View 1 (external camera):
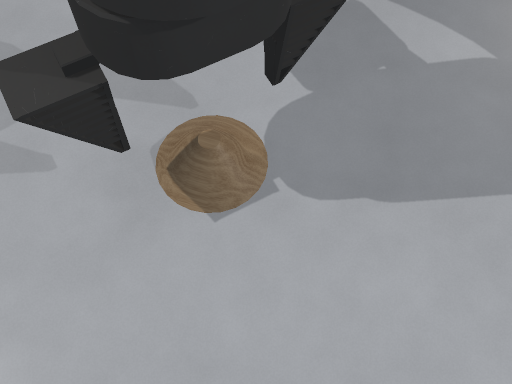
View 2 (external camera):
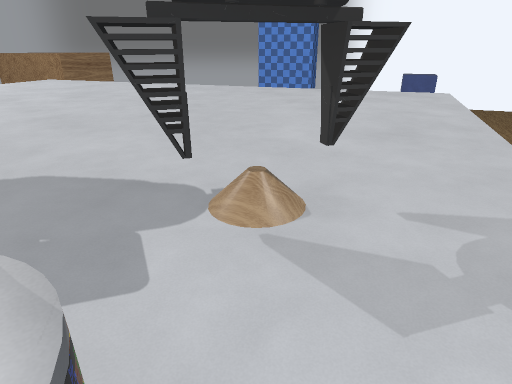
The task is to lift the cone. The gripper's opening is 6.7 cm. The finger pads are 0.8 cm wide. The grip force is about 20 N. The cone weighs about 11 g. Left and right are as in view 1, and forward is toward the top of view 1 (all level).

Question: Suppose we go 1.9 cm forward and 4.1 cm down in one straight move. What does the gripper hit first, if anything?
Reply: The table
